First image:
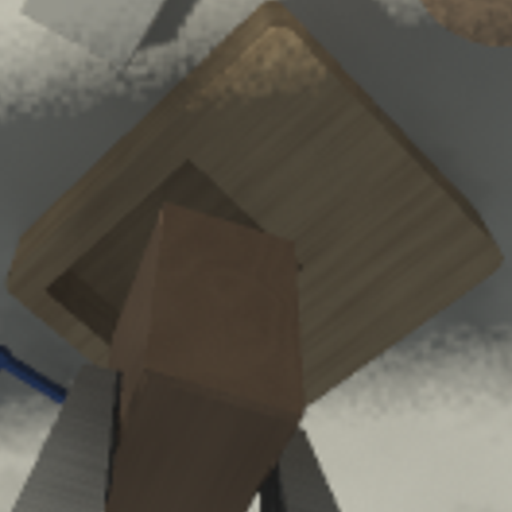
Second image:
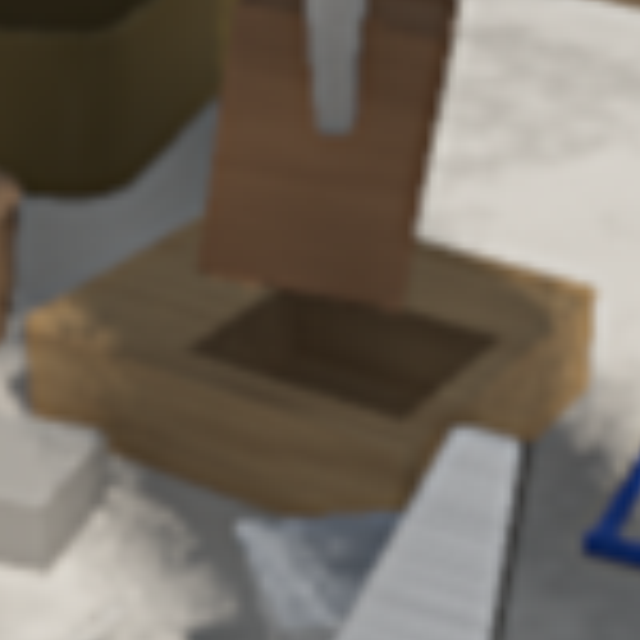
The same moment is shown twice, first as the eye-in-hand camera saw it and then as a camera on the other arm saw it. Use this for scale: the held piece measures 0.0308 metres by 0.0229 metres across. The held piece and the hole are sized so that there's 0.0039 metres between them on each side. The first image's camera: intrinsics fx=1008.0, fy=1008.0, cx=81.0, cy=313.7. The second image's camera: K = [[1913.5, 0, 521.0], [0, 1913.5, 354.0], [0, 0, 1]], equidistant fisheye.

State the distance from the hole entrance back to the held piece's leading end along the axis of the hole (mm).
11.8

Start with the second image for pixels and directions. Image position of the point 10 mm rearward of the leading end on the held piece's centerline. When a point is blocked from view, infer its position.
(317, 203)

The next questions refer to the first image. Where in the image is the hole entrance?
(171, 279)

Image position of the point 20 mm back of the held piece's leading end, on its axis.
(194, 361)

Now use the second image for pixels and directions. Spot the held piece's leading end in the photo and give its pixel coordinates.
(307, 262)

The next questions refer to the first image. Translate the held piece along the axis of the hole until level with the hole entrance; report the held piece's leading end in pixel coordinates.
(199, 257)

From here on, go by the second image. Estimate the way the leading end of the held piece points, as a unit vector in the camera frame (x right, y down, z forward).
[-0.20, 0.86, 0.46]

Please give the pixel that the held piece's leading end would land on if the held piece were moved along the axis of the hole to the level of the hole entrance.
(306, 331)

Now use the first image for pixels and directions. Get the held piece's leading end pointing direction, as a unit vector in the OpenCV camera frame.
[0.13, -0.62, 0.77]

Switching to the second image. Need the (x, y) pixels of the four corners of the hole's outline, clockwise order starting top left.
(182, 351), (295, 276), (504, 337), (401, 422)

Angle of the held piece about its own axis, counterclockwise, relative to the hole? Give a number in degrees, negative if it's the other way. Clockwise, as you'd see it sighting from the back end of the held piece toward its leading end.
26.9

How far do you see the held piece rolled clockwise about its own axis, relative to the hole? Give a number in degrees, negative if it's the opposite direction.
-26.9

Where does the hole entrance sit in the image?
(344, 344)

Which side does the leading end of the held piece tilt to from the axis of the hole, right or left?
Left

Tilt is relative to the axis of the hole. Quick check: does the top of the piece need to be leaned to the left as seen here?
Yes.

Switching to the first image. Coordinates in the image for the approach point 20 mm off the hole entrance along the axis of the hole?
(169, 334)

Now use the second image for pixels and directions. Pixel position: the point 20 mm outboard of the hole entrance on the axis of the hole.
(346, 224)

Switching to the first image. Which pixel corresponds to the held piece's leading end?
(199, 287)

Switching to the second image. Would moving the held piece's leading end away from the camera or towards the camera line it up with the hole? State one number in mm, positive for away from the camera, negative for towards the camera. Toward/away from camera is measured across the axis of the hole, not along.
-4.0

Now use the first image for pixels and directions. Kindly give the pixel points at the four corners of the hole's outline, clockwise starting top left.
(43, 290), (188, 157), (303, 268), (156, 385)

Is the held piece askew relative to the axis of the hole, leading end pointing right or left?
Right

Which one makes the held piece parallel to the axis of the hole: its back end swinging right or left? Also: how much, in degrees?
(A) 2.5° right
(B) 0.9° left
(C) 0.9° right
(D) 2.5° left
A
